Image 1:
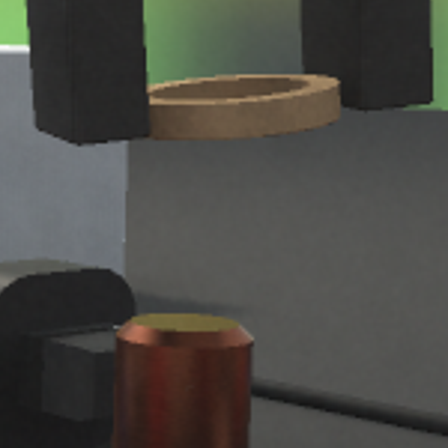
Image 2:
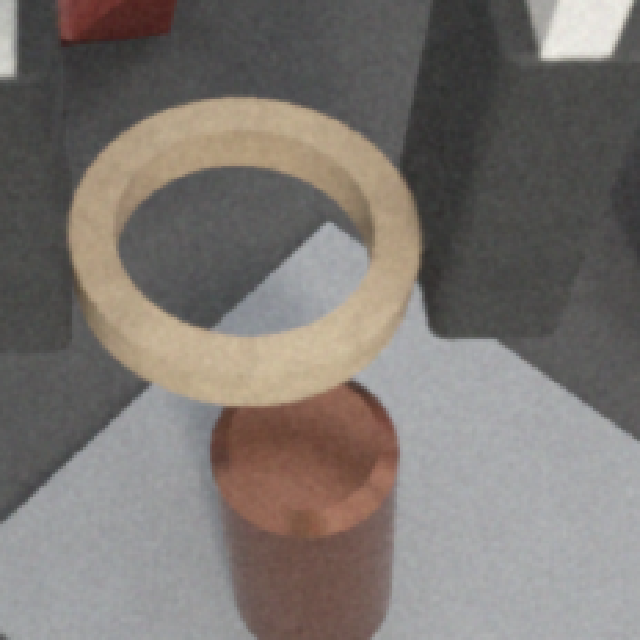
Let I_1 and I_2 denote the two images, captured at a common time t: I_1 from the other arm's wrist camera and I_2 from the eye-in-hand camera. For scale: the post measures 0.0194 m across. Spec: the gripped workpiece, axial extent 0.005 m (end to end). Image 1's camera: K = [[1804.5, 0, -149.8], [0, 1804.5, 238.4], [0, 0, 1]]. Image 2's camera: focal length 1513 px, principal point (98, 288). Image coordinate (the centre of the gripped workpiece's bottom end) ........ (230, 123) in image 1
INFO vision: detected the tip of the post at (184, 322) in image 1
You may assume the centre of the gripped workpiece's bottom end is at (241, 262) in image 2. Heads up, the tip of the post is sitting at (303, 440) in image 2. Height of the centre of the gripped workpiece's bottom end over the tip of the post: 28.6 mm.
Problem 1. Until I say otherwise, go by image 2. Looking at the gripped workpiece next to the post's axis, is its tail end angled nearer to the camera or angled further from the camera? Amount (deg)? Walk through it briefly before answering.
If it were straight, the gripped workpiece would be seen about 33° from end-on
It's seen about 37° from end-on
Its tail end leans 37 - 33 = 4° further from the camera, so its lower end points nearer to the camera
So: 4 deg further
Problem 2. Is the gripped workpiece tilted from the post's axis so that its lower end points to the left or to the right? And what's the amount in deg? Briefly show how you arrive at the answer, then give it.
Lower end at (241, 262)
10 mm back along its center line: (247, 189)
If it were straight, that would be at (233, 195)
The difference has a component of 13.7 px to the right
At about 12.24 px/mm, that's 13.7 / 12.24 = 1.1 mm
Its tail end leans asin(1.1 / 10) = 6° that way, so its lower end points to the left
So: 6 deg left
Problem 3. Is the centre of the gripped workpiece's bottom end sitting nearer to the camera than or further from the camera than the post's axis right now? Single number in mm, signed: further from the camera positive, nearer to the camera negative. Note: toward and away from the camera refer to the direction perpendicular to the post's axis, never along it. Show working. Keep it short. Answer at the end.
Image 2: lower end at (241, 262), post at (303, 440)
Image 1: lower end at (230, 123), post at (184, 322)
Let g be the gap along the axis, d the offset away from image 2's camera, and s the offset to the right in image 2
s ≈ -4.4 mm
In image 2 it looks 15.8 mm out along the axis: 0.45 g + 0.89 d + 0.03 s = 15.8
In image 1 it looks 27.9 mm out along the axis: 0.99 g - 0.15 d - 0.06 s = 27.9
Solving: g = 28.4 mm, d = 3.5 mm
So: 3.5
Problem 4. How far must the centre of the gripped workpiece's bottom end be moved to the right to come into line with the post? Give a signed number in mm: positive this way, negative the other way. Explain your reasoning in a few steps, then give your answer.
Lower end at (241, 262), post at (303, 440)
Gap along the axis ≈ 28.6 mm
Pushed straight on, it lands at (257, 413)
Its miss has a component of 42.8 px to the left
Scale that way ≈ 9.82 px/mm
Offset = 42.8 / 9.82 = 4.4 mm
So: 4.4
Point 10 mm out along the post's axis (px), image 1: (187, 252)
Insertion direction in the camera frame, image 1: [-0.01, 0.99, 0.12]
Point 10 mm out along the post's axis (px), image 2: (300, 394)
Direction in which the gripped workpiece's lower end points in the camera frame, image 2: [0.03, 0.58, 0.81]
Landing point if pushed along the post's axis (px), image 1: (222, 325)
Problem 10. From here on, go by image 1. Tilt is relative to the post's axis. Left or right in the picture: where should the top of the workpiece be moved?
Right
